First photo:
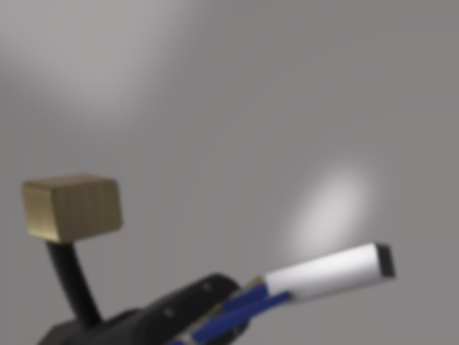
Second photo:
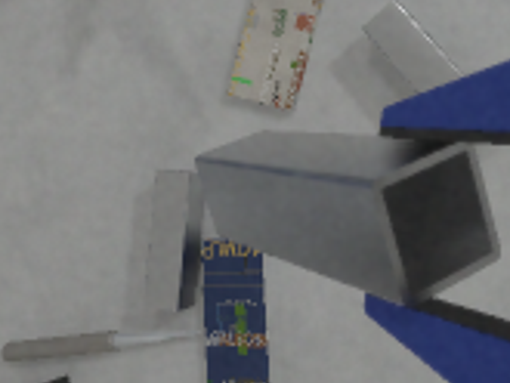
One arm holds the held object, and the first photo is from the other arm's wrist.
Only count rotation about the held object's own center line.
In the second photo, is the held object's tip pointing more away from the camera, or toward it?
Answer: Away

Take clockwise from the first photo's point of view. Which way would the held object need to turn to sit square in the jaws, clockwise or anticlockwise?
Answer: Anticlockwise

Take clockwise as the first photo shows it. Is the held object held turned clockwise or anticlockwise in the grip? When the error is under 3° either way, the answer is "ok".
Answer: Clockwise
